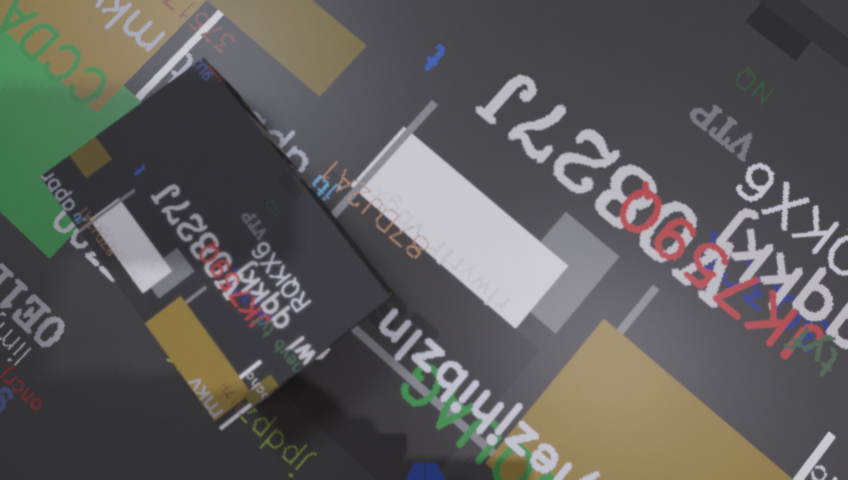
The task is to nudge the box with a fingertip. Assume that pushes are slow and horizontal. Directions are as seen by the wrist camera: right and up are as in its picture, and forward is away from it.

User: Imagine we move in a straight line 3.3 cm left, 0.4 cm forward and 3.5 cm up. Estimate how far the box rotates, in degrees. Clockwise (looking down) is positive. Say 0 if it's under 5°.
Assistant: 0

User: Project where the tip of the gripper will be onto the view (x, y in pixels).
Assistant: (296, 322)

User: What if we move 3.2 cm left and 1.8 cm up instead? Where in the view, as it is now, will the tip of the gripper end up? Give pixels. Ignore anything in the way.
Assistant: (296, 395)

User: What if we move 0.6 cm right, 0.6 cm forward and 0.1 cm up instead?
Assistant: (449, 452)
